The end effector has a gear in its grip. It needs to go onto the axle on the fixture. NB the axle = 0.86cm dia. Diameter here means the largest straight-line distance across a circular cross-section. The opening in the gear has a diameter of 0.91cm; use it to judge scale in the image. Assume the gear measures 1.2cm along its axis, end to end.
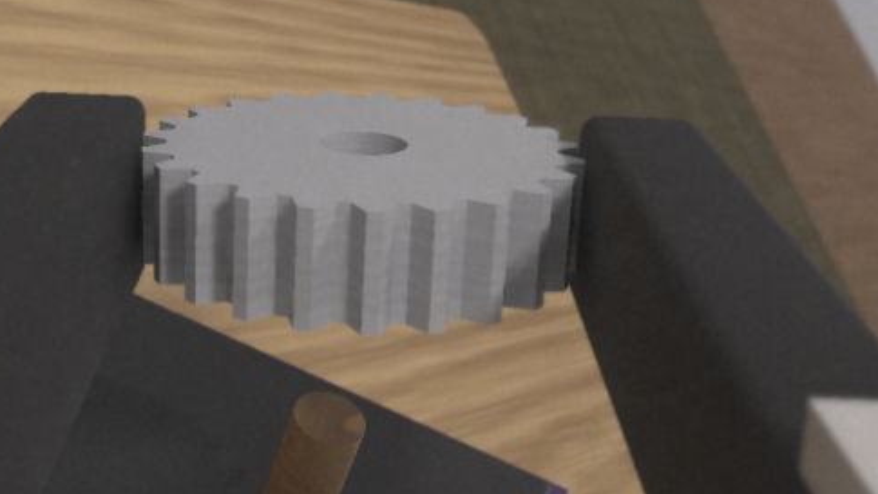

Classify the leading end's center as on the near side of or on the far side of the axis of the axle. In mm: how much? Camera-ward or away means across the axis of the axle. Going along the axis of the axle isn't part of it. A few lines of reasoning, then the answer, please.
Leading end at (359, 250), axle at (329, 418)
Gap along the axis ≈ 25.0 mm
Pushed straight on, it lands at (297, 419)
Its miss has a component of 12.7 px to the near side
Scale that way ≈ 5.94 px/mm
Offset = 12.7 / 5.94 = 2.1 mm
So: 2.1 mm to the near side
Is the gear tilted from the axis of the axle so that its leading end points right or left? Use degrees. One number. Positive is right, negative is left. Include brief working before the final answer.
Leading end at (359, 250)
10 mm back along its center line: (363, 158)
If it were straight, that would be at (387, 173)
The difference has a component of 28.0 px left
At about 9.74 px/mm, that's 28.0 / 9.74 = 2.9 mm
Its back end leans asin(2.9 / 10) = 17° that way, so its leading end points right
So: 17
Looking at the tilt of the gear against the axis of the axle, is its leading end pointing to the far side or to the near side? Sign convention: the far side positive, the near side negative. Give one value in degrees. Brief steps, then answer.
If it were straight, the gear would be seen about 55° from end-on
It's seen about 70° from end-on
Its back end leans 70 - 55 = 15° to the far side, so its leading end points to the near side
So: -15
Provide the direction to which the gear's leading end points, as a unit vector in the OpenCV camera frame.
[-0.05, 0.97, 0.25]
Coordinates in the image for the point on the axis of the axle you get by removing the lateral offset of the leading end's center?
(393, 250)
